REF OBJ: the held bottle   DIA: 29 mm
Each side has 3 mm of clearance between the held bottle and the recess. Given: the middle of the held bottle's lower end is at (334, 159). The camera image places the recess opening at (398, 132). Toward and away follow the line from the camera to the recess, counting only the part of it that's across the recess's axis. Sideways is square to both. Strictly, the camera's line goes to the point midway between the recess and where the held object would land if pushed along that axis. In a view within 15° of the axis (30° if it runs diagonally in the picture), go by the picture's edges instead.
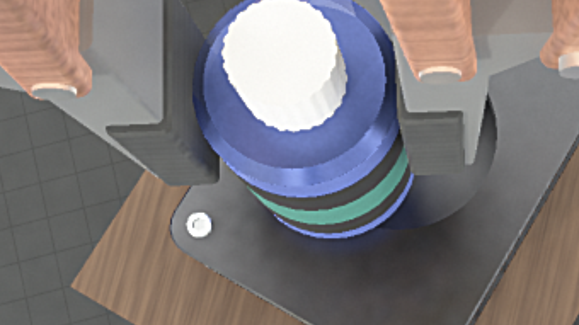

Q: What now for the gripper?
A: Shift the held bottle 12.3 mm right. Then guide it straight in.

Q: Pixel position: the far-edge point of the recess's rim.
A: (365, 45)

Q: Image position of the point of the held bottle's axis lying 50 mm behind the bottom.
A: (289, 70)

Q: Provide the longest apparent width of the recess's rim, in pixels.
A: 197 px

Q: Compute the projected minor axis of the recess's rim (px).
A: 189 px

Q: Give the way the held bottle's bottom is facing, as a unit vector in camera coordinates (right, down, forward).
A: [-0.01, 0.18, 0.98]

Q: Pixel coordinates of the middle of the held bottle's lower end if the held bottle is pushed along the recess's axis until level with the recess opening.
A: (335, 159)
